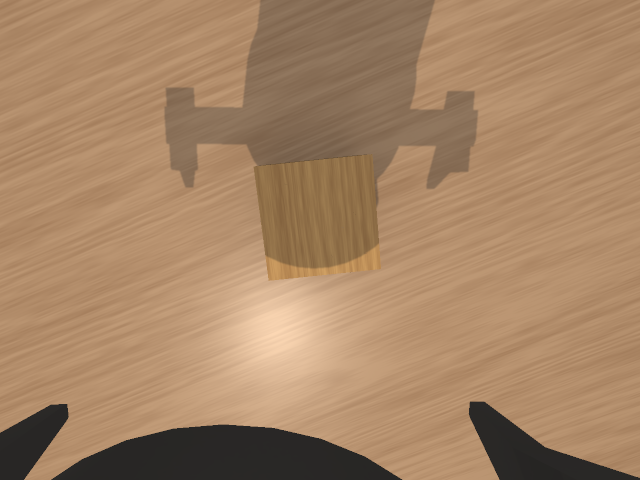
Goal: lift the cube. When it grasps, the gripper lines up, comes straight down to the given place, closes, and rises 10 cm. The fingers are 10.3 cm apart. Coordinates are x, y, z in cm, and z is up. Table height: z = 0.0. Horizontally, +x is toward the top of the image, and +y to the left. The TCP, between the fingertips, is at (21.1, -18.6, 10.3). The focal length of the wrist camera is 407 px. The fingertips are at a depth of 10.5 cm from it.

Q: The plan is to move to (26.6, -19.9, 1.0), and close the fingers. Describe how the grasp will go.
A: It's held firmly, and lifts cleanly.

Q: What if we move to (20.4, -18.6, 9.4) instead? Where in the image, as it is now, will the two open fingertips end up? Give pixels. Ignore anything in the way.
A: (89, 414) and (455, 412)

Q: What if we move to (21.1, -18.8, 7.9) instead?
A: (118, 364) and (447, 363)

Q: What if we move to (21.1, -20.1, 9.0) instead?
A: (147, 382) and (503, 380)
